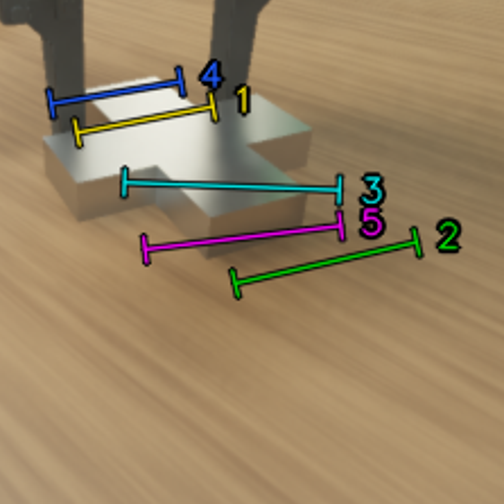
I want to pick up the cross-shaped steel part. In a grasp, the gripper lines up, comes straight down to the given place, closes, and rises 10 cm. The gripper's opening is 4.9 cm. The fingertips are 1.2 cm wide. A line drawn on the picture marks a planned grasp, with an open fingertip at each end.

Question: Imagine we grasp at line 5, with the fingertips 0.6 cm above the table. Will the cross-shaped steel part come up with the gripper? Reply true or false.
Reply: false
